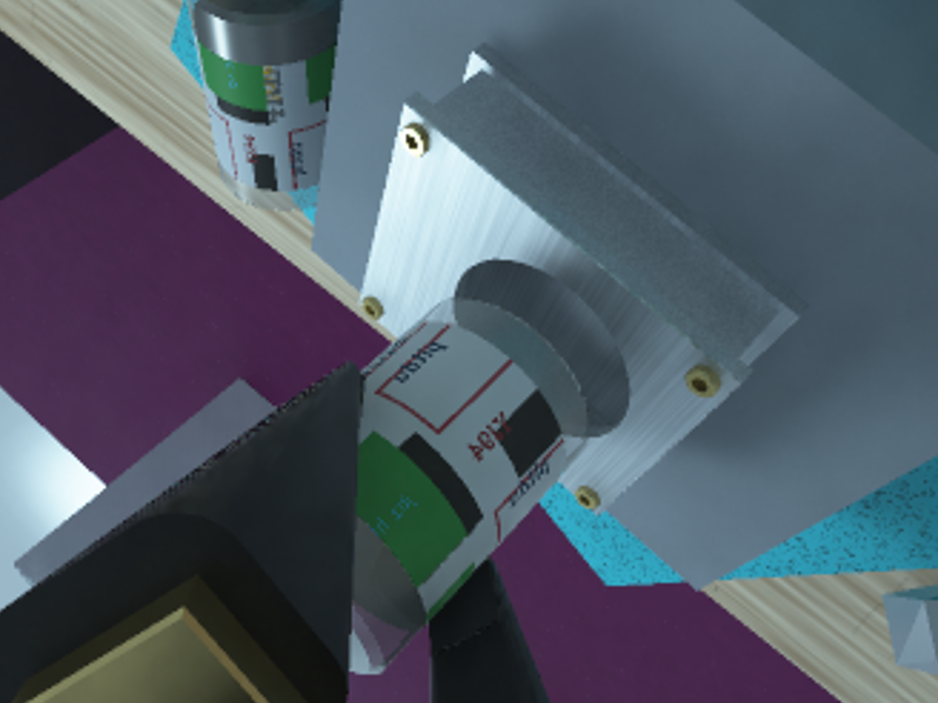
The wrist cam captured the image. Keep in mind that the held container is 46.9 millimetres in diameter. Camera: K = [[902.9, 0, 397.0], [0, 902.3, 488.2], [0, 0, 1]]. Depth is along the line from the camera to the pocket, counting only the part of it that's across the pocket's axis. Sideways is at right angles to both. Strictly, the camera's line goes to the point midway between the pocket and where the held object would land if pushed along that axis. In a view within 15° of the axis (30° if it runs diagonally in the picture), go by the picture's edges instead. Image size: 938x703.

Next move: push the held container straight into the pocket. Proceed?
Yes. It's lined up and straight, so push it straight in.

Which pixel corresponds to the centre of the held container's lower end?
[507, 380]

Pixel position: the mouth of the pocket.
[536, 353]

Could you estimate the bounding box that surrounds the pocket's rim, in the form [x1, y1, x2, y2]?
[453, 259, 629, 437]

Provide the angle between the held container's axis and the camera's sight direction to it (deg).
58

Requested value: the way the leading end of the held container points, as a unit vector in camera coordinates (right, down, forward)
[0.66, -0.65, 0.38]

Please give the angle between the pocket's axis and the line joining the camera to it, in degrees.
56

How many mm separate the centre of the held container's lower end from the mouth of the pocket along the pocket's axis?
10.0 mm

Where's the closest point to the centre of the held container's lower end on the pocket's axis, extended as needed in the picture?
[509, 379]

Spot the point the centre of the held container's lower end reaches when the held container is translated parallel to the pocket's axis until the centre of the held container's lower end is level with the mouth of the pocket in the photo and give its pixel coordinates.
[534, 354]

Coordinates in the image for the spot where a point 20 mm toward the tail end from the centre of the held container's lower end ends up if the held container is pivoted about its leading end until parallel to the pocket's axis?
[451, 434]
